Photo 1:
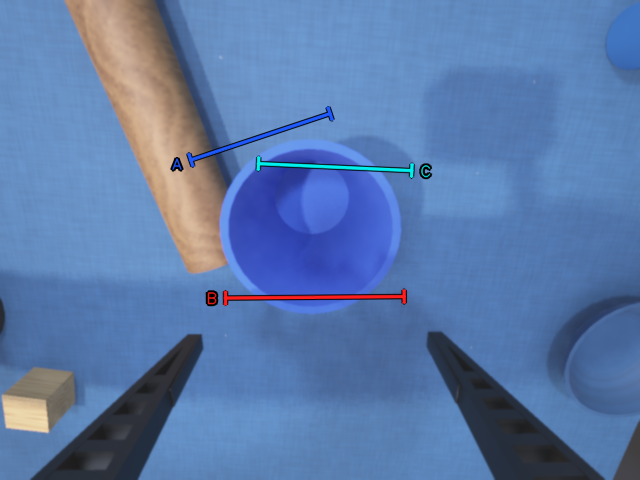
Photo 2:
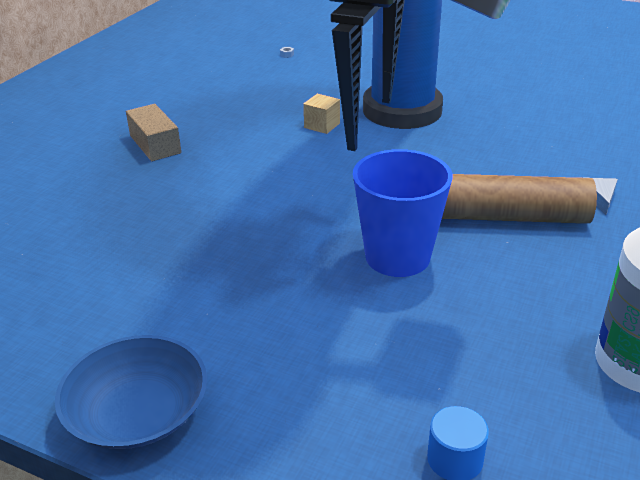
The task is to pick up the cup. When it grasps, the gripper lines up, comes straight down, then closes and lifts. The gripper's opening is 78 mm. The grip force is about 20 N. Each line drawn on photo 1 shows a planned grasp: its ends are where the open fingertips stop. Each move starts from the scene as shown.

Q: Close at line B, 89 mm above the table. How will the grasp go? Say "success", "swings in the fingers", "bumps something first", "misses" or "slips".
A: misses

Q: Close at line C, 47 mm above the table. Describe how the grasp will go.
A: A finger hits the cup on the way in.
